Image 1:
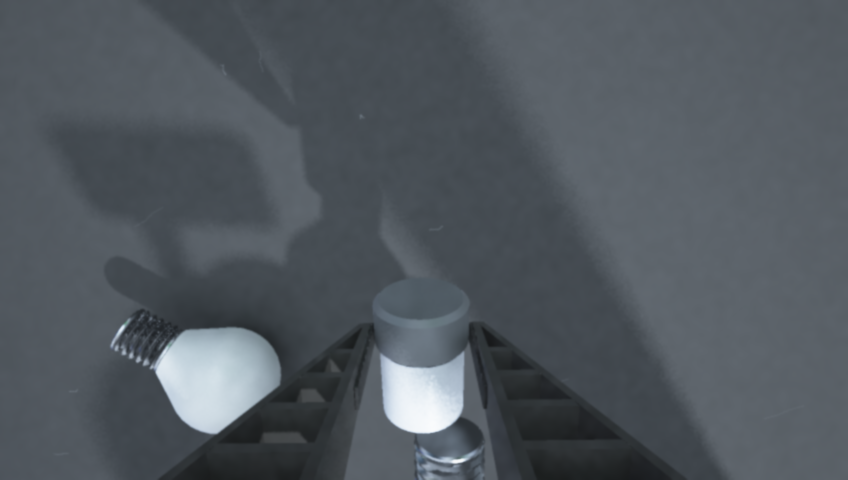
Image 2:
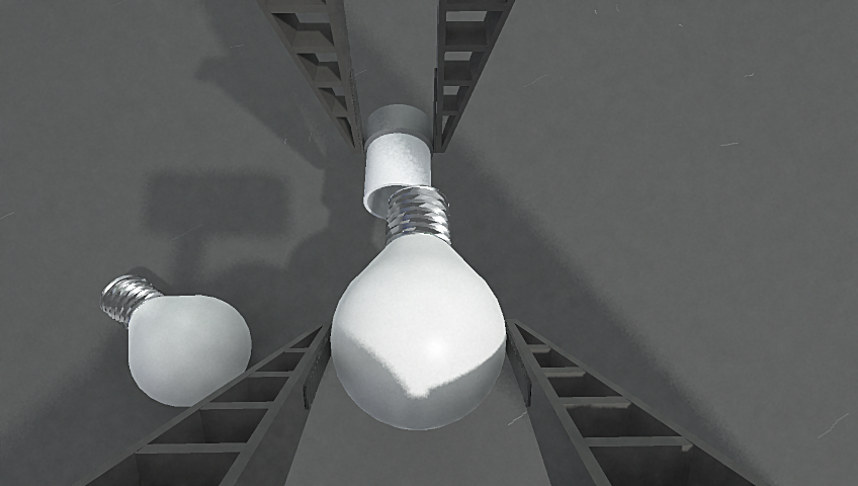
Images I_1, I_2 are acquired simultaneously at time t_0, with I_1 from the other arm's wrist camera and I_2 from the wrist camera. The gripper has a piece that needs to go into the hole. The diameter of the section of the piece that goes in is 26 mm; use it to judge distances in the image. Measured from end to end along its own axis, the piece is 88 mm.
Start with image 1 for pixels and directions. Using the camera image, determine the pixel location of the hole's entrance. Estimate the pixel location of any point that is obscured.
(423, 402)

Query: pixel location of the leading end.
(449, 434)

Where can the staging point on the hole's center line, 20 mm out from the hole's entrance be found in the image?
(424, 442)

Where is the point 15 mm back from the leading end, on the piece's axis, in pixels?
(449, 470)

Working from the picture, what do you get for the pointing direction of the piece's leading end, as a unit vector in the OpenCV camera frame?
[-0.02, -0.98, -0.22]

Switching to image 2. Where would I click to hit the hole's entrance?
(397, 203)

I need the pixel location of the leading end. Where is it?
(418, 205)

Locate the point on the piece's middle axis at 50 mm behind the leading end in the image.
(418, 311)

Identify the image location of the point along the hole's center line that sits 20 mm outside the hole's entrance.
(396, 243)

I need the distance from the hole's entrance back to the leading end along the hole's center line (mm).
7.1 mm

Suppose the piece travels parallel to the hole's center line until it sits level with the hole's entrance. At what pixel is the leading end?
(418, 191)

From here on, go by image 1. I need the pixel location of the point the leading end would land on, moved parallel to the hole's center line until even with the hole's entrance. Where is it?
(449, 419)

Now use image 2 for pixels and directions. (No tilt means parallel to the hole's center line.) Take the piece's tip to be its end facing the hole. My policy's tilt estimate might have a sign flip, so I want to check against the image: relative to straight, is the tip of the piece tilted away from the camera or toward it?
The tip is tilted away from the camera.

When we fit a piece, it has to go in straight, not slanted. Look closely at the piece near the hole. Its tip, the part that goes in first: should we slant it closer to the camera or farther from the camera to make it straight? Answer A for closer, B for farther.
A

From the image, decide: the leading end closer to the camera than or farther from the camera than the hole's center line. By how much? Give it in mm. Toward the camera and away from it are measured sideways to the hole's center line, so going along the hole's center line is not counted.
Closer, 9.4 mm

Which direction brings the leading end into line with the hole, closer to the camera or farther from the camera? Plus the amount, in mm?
Farther, 9.4 mm

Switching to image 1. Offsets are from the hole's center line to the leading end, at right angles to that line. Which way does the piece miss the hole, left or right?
right

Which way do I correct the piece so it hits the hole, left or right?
left

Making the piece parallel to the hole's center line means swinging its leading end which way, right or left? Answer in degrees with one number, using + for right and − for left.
0
